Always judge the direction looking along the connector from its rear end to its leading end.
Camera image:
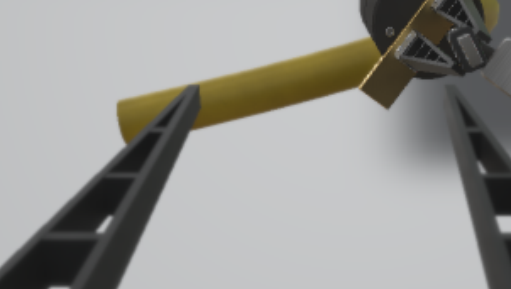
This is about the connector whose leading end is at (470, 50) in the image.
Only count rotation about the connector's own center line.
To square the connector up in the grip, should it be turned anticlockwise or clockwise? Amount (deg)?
28° clockwise
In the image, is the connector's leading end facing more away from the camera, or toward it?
Toward
